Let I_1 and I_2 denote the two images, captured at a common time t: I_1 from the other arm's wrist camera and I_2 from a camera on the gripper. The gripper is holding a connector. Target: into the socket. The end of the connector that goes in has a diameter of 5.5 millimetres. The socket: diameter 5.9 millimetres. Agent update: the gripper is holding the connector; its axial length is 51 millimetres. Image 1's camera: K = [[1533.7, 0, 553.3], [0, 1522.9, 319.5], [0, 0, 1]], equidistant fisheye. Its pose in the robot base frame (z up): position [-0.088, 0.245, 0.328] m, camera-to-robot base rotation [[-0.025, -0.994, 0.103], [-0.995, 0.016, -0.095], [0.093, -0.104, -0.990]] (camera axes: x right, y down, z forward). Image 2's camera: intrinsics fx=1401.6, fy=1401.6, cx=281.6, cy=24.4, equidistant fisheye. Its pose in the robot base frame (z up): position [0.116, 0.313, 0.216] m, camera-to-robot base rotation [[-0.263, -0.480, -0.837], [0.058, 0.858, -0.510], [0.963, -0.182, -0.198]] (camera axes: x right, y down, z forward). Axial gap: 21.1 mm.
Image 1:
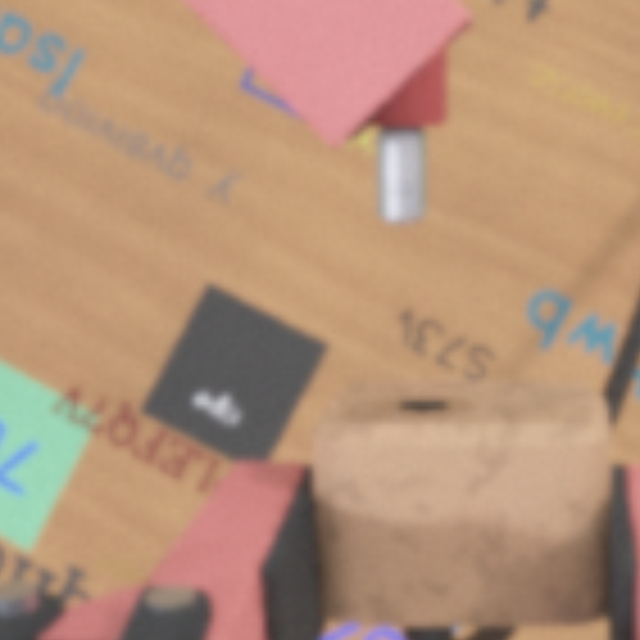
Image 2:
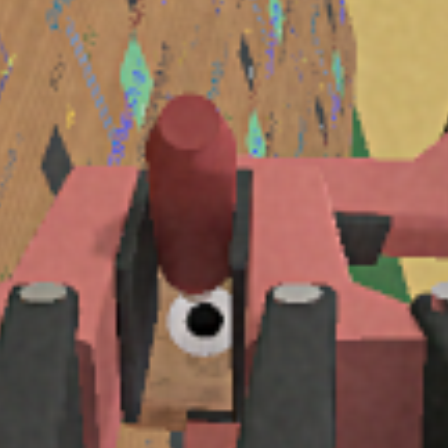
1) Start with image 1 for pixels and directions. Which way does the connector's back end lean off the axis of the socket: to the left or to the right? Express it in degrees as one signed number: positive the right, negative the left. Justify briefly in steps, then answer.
Tip at (402,221)
10 mm back along its center line: (401,132)
If it were straight, that would be at (401,132)
The difference has a component of 0.2 px to the left
At about 9.06 px/mm, that's 0.2 / 9.06 = 0.0 mm
Its back end leans asin(0.0 / 10) = 0° that way
Final answer: 0

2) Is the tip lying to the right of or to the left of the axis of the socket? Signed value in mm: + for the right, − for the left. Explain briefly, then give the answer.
Tip at (402,221), socket at (423,406)
Gap along the axis ≈ 21.1 mm
Pushed straight in, it lands at (405,406)
Its miss has a component of 18.3 px to the left
Scale that way ≈ 8.82 px/mm
Offset = 18.3 / 8.82 = 2.1 mm
Final answer: -2.1
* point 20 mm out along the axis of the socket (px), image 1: (420,231)
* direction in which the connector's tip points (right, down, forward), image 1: [0.00, 0.98, 0.20]
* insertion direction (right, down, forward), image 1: [0.00, 0.99, 0.16]
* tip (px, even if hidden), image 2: (197,286)
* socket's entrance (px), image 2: (204,320)
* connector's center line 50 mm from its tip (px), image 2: (190,125)
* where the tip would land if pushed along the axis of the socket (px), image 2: (205,333)
